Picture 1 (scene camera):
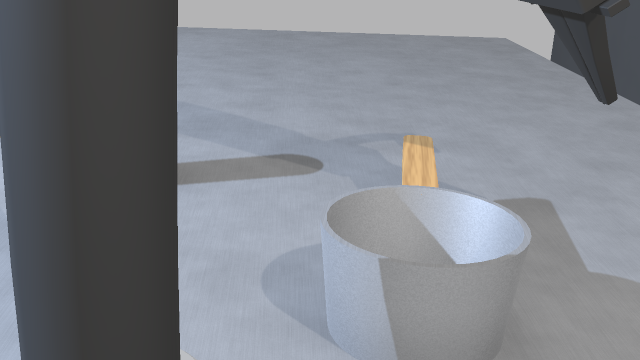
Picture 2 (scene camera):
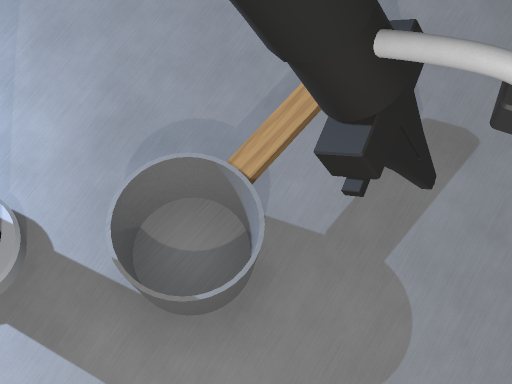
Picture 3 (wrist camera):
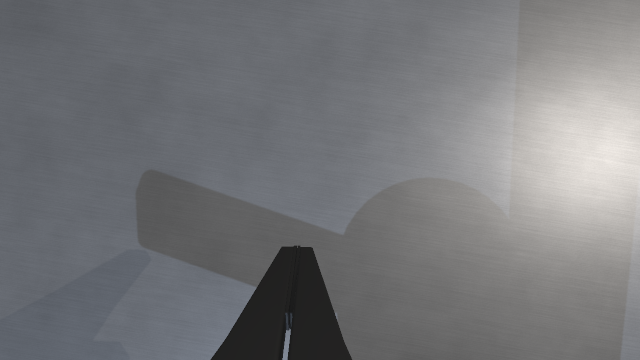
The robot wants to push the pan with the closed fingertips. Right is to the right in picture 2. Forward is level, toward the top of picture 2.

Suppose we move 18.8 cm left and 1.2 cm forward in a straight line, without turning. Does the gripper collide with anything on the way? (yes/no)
no
